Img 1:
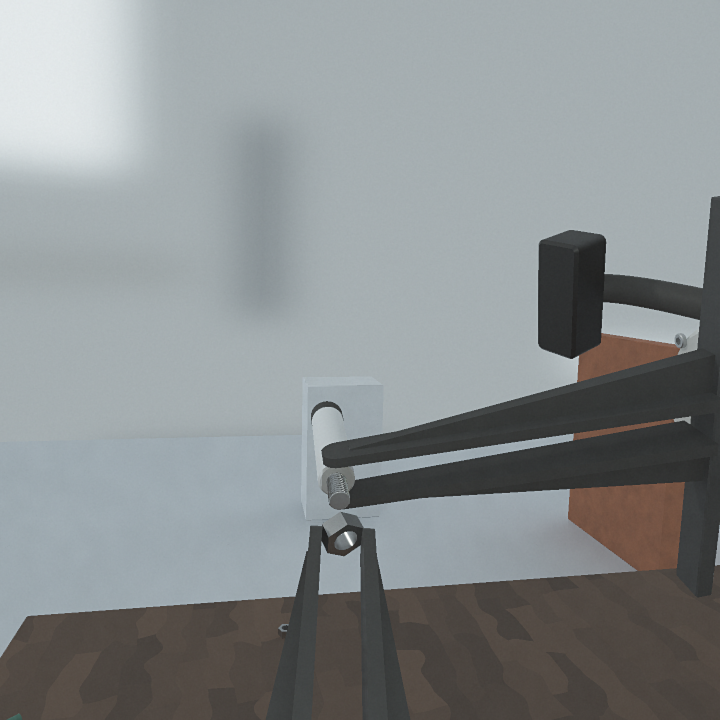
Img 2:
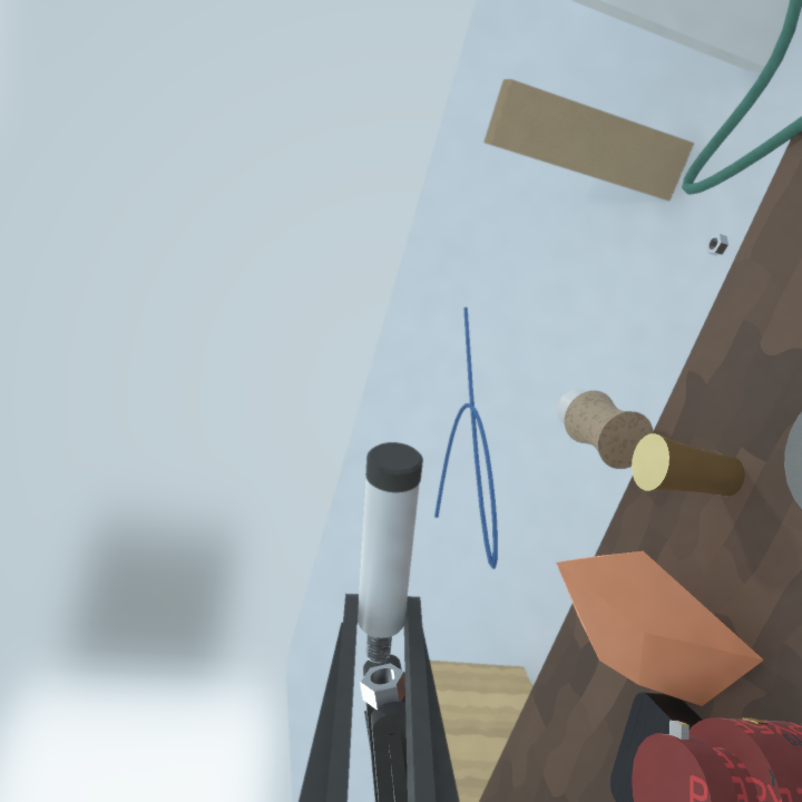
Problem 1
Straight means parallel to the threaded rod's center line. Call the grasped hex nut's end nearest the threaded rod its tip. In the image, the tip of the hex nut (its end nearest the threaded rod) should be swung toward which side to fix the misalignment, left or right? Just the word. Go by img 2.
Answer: right
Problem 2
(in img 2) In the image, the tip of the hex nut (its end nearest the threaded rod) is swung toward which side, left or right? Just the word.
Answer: left
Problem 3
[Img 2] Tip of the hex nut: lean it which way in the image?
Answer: Right
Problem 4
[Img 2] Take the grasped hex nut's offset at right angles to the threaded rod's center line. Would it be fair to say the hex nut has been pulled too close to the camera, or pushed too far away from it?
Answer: pushed
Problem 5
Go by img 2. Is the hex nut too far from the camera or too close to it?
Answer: Too far from the camera, by 1.4 mm.
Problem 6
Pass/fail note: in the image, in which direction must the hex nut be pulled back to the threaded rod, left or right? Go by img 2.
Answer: Left
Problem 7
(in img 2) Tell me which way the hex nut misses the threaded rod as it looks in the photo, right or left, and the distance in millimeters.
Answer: Right, 1.6 millimeters
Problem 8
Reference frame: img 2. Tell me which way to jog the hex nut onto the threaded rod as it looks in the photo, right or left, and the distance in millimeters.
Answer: Left, 1.6 millimeters
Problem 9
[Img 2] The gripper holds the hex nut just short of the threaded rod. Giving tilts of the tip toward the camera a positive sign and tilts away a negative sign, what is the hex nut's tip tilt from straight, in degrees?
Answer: -15°
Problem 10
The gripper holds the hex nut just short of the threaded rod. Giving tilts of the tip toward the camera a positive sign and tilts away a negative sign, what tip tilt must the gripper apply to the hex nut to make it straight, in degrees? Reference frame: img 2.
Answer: +15°
